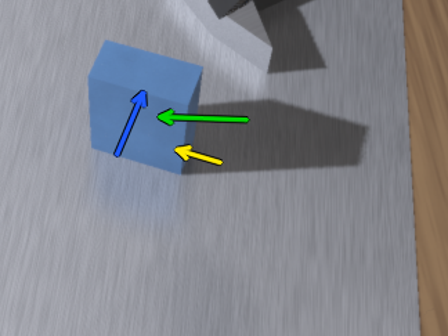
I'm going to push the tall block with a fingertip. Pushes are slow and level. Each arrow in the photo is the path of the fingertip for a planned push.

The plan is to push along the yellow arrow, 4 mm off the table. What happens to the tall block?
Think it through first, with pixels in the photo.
The push goes from (220, 162) to (177, 149).
In the photo, it goes mostly left.
The center of mass is at (144, 109). Projected to the push's height, it's at (143, 139).
The push's line passes through the center of mass.
Pushing left, through the center of mass, slides it with almost no turn.
Answer: It slides along with almost no turn.
